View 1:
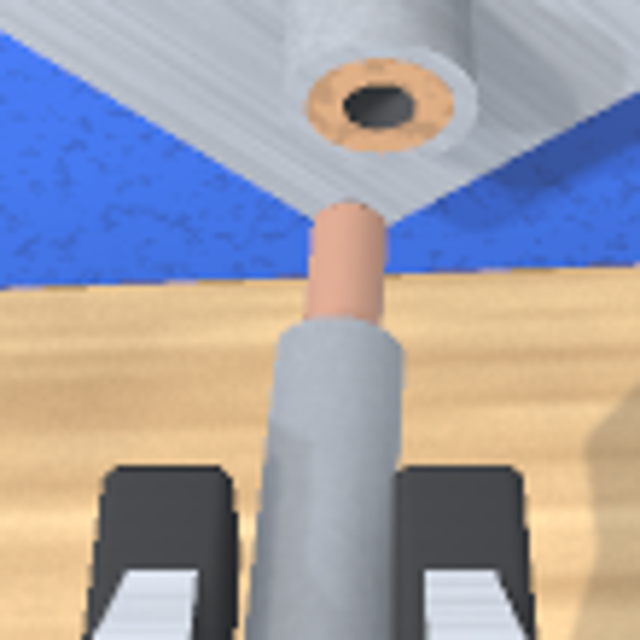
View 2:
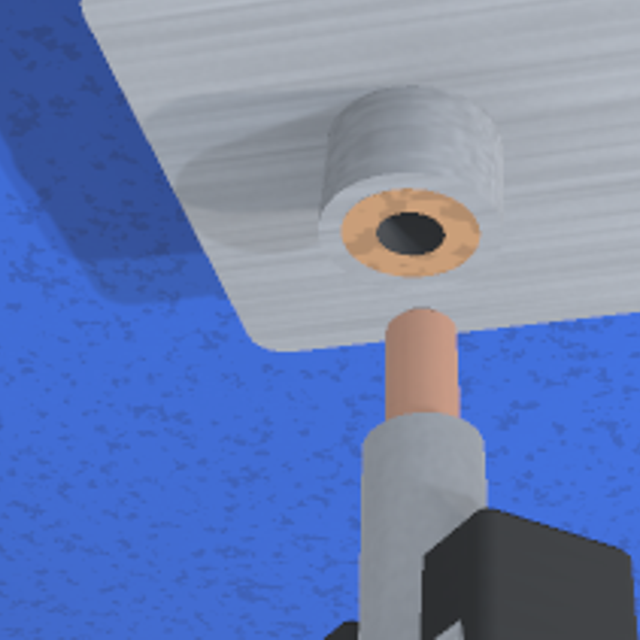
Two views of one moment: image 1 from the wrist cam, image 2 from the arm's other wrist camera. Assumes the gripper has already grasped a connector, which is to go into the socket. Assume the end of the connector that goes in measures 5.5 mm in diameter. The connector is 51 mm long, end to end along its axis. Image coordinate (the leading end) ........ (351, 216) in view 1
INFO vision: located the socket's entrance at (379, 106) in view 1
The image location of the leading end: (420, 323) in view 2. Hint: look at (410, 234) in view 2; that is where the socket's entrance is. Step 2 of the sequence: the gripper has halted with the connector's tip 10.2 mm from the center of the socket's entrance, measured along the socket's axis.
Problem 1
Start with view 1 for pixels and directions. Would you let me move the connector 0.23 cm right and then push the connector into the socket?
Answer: Not yet. Swing the connector's tail end 4 degrees right, pivoting on its leading end. Then make that move, and slide it straight in.
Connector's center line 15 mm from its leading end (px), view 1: (336, 407)
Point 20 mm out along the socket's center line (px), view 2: (398, 452)
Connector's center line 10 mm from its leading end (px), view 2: (423, 436)
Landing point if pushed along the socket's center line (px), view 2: (425, 219)
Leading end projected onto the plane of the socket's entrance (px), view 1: (350, 106)
